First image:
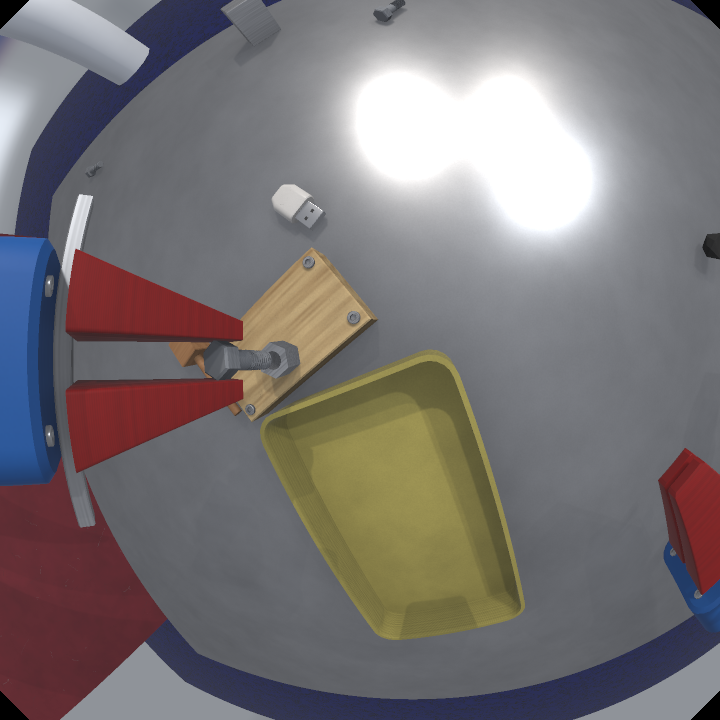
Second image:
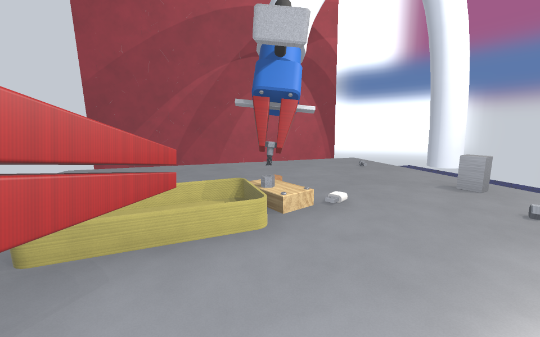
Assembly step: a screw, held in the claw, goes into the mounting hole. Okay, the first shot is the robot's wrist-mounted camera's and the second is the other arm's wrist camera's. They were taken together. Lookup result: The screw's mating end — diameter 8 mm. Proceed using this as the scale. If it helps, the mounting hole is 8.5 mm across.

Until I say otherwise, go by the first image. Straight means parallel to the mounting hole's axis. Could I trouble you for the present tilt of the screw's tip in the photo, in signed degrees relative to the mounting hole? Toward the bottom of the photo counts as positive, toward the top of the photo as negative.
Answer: +8°
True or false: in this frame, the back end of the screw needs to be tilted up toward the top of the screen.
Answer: False
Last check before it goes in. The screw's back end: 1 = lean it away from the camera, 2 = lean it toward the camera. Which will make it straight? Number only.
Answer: 2
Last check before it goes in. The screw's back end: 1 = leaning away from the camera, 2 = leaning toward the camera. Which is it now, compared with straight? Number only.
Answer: 1
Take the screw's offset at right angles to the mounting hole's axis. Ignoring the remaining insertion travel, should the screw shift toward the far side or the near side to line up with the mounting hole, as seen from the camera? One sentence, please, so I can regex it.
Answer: It should shift toward the far side.
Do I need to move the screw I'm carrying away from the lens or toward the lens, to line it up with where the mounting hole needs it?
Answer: I need to move it away from the lens.
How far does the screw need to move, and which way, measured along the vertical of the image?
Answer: 1.0 mm toward the bottom
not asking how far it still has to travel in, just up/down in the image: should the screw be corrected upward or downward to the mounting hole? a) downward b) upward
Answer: a
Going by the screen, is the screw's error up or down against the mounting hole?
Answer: The error is up on the screen.
